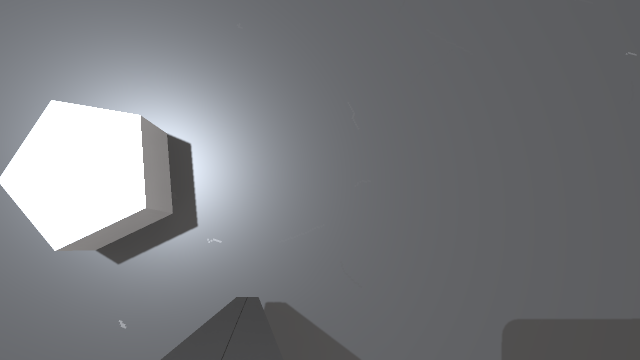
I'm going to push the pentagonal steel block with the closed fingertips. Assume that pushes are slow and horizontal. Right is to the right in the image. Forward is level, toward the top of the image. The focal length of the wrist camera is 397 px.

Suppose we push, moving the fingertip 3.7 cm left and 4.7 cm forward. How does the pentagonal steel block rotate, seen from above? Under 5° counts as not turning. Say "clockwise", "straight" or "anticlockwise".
anticlockwise

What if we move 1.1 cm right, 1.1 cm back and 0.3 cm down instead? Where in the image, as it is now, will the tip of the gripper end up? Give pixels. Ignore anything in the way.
(287, 343)

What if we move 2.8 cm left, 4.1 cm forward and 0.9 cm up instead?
(149, 160)
